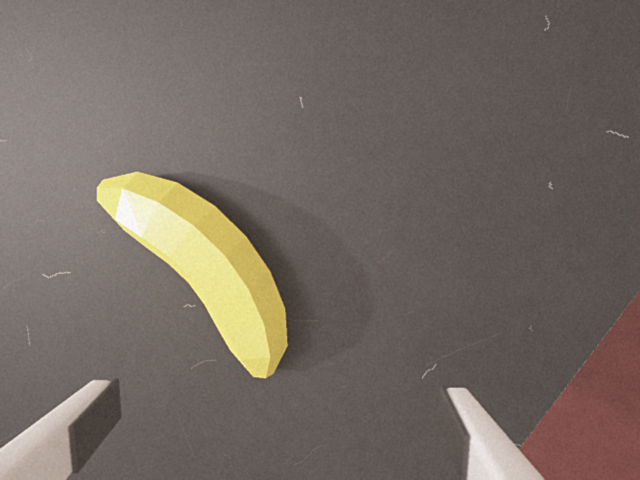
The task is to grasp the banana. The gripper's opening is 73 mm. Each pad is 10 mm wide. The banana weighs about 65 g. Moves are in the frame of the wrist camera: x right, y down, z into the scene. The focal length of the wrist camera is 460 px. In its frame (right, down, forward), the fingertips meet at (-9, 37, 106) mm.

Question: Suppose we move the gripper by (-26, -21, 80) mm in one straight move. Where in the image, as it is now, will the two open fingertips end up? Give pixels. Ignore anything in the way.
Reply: (140, 276) and (321, 280)

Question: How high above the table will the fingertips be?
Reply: 36 mm

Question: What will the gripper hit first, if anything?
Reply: Nothing

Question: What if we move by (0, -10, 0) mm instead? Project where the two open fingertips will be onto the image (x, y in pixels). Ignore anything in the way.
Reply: (120, 356) and (438, 362)

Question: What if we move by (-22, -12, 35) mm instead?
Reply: (98, 320) and (336, 325)

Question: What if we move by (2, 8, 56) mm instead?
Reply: (194, 365) and (401, 370)
